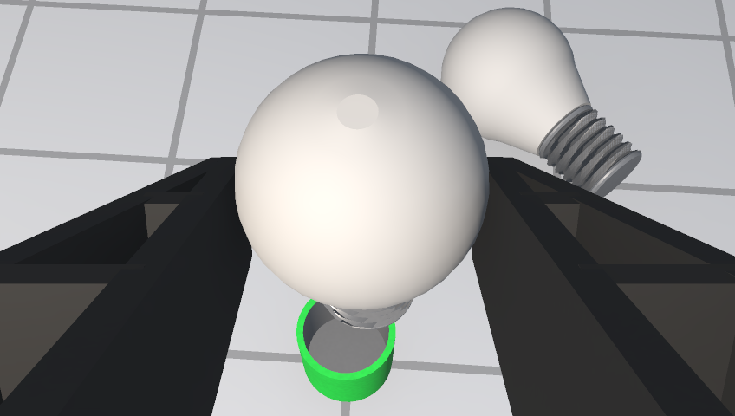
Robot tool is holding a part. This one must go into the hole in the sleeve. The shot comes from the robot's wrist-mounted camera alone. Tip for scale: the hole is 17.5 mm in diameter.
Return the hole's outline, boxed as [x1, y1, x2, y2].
[303, 290, 388, 372]

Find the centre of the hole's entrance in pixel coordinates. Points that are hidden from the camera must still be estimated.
(346, 330)

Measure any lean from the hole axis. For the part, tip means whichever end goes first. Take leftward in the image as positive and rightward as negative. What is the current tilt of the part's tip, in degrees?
-1.7°

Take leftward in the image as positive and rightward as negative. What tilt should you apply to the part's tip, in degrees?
1.7°

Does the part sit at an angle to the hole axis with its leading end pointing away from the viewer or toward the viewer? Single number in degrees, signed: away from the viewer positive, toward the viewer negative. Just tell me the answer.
-0.2

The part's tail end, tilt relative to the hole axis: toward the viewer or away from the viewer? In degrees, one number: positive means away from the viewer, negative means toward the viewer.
0.2

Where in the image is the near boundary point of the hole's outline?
(346, 373)

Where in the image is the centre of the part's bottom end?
(368, 285)

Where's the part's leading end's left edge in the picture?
(323, 286)

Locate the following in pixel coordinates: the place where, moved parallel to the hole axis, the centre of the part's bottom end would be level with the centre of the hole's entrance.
(367, 330)

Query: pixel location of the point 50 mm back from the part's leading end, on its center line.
(358, 126)

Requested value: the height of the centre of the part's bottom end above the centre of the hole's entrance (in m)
0.0254 m

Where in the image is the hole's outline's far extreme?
(345, 290)
